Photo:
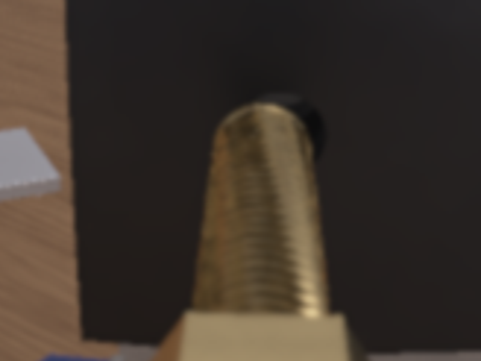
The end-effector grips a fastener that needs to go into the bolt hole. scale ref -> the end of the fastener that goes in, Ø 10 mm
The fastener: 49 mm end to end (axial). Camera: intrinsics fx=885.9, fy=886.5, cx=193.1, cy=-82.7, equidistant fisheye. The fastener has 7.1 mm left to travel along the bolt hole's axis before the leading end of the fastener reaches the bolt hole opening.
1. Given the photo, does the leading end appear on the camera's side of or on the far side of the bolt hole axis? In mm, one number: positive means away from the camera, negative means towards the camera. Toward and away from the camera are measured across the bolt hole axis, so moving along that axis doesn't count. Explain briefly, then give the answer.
Leading end at (261, 146), bolt hole at (280, 136)
Gap along the axis ≈ 7.1 mm
Pushed straight in, it lands at (262, 119)
Its miss has a component of 16.3 px towards the camera
Scale that way ≈ 8.21 px/mm
Offset = 16.3 / 8.21 = 2.0 mm
=> -2.0

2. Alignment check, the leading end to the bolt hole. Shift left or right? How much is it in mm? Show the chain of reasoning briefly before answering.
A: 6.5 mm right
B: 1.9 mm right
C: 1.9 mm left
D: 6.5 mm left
Leading end at (261, 146), bolt hole at (280, 136)
Gap along the axis ≈ 7.1 mm
Pushed straight in, it lands at (262, 119)
Its miss has a component of 17.5 px left
Scale that way ≈ 9.02 px/mm
Offset = 17.5 / 9.02 = 1.9 mm
=> B

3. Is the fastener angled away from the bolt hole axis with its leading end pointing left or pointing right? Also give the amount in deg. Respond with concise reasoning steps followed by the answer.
Leading end at (261, 146)
30 mm back along its center line: (260, 315)
If it were straight, that would be at (252, 314)
The difference has a component of 8.3 px right
At about 13.83 px/mm, that's 8.3 / 13.83 = 0.6 mm
Its tail end leans asin(0.6 / 30) = 1° that way, so its leading end points left
=> left, 1 deg

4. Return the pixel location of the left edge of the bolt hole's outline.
(233, 135)

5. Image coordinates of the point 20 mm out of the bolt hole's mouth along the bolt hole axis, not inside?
(279, 224)

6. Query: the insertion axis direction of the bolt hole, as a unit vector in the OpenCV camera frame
[0.09, -0.17, 0.98]

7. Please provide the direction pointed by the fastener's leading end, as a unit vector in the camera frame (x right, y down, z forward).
[0.07, -0.17, 0.98]
